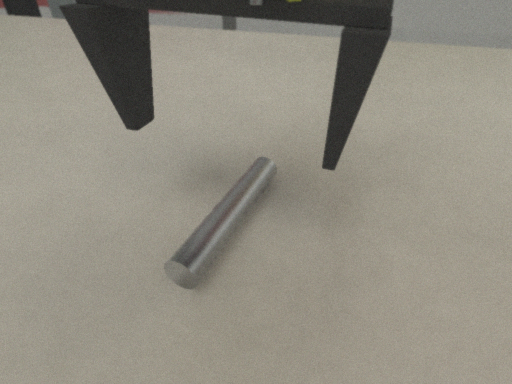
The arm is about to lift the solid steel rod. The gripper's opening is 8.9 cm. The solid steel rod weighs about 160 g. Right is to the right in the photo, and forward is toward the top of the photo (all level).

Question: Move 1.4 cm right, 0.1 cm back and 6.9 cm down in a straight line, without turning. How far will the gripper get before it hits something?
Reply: About 5.2 cm
